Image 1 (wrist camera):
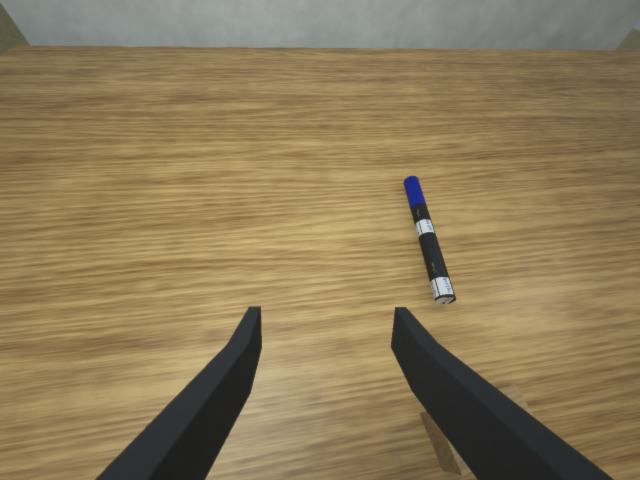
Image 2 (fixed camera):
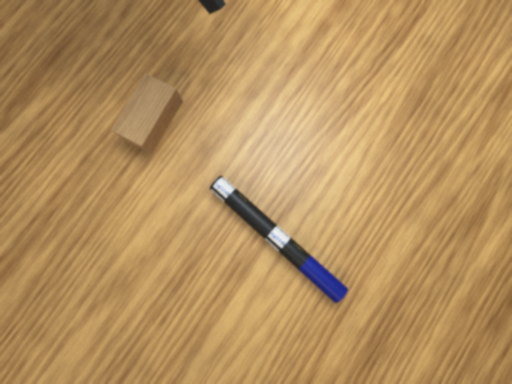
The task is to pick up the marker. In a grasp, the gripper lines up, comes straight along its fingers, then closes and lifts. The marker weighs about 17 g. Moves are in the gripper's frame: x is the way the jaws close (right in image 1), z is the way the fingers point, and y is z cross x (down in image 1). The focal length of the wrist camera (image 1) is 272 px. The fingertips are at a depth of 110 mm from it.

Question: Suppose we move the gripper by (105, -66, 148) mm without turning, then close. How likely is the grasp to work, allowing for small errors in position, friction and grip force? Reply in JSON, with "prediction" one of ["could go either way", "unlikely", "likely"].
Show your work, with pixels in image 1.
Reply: Open fingertips: (406, 167) and (464, 169)
Their height above the table: 56 mm
Way in: clear.
Between the pads: nothing. They close 42 mm to the side of it.
Answer: {"prediction": "unlikely"}

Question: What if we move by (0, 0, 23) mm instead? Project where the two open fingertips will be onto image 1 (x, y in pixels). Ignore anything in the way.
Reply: (269, 300) and (378, 301)

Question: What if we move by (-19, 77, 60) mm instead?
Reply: (249, 379) and (327, 378)
